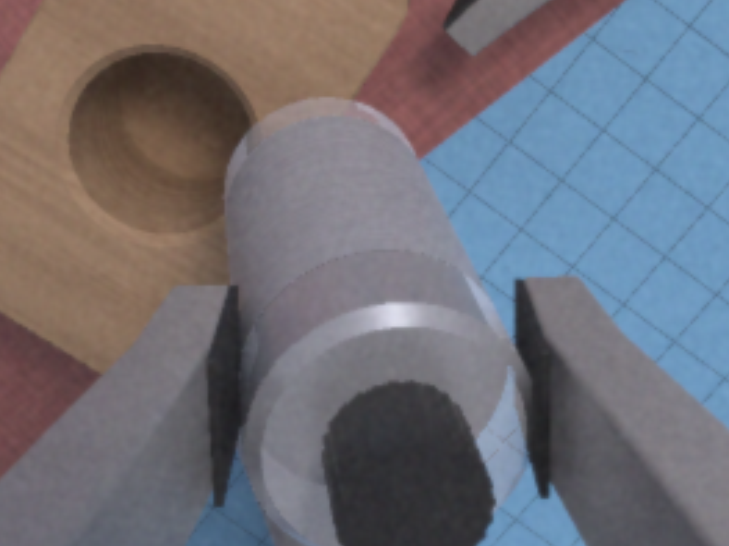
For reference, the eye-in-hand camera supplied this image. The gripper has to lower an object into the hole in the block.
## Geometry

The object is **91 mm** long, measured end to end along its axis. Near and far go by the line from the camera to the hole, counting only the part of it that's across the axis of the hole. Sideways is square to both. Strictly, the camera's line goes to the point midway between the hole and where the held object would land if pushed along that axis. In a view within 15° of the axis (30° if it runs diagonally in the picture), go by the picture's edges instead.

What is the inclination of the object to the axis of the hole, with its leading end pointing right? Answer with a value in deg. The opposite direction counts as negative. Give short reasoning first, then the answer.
Leading end at (321, 186)
50 mm back along its center line: (361, 323)
If it were straight, that would be at (281, 299)
The difference has a component of 81.1 px right
At about 6.88 px/mm, that's 81.1 / 6.88 = 11.8 mm
Its back end leans asin(11.8 / 50) = 14° that way, so its leading end points left
So: -14
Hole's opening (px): (158, 147)
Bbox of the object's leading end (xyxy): [234, 104, 406, 265]
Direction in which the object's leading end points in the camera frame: [-0.15, -0.28, 0.95]
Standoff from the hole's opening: 11.1 mm
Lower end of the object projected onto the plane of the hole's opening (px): (328, 168)
